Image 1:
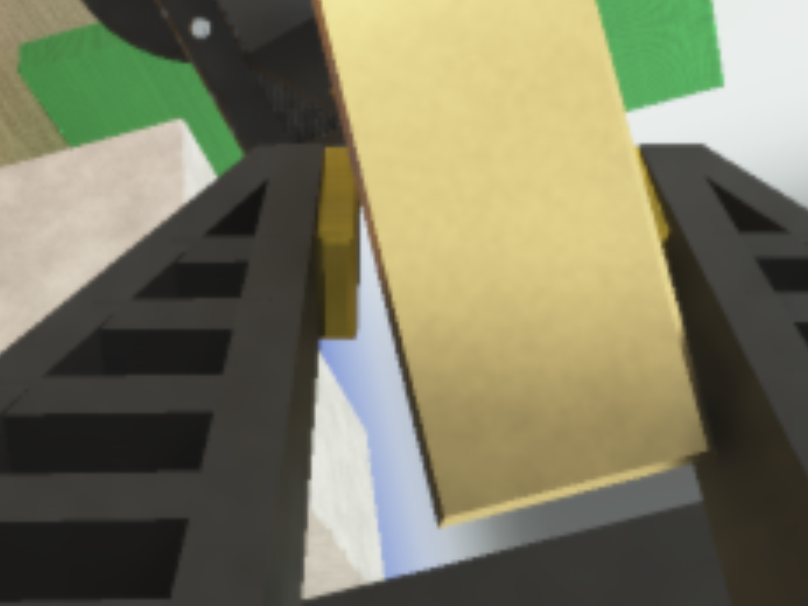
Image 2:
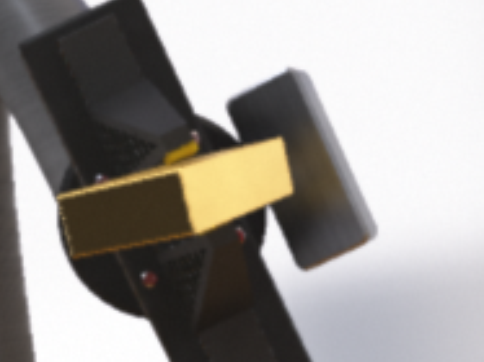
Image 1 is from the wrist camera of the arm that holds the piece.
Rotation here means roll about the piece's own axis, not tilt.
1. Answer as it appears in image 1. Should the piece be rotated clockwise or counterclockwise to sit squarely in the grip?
Clockwise
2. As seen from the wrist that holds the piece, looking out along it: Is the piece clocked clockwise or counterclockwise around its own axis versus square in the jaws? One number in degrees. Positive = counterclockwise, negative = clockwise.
+13
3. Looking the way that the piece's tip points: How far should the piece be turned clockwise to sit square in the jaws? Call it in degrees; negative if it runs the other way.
+13
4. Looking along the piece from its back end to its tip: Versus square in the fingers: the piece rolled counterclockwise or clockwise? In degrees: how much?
Counterclockwise, 13 deg
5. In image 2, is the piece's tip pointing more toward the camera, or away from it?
Toward
